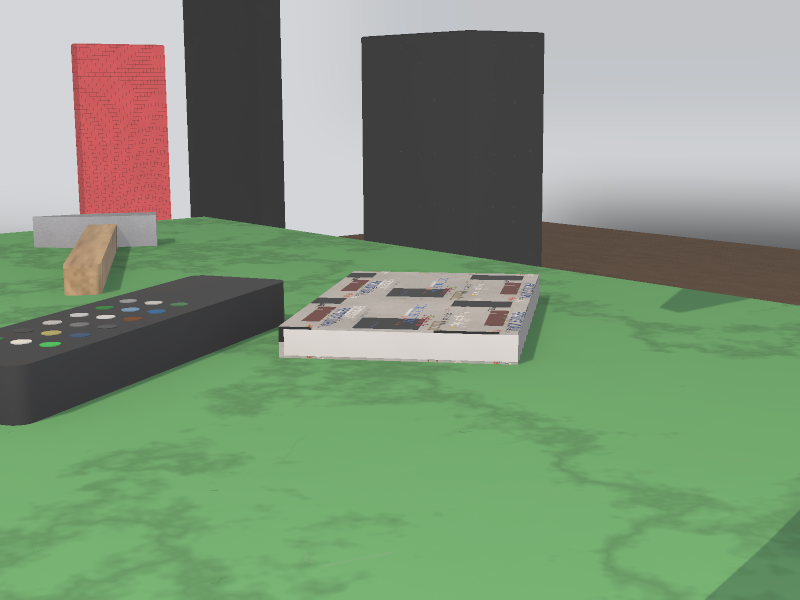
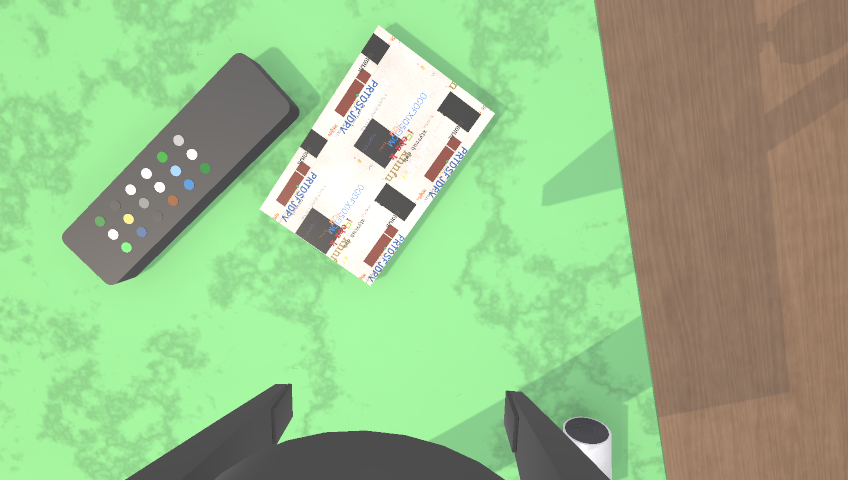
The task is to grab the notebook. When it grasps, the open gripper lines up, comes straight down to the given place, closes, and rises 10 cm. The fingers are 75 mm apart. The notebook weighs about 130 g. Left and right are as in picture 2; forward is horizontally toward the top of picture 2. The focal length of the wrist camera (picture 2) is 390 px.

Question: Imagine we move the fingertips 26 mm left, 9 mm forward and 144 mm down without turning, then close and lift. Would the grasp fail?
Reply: Yes
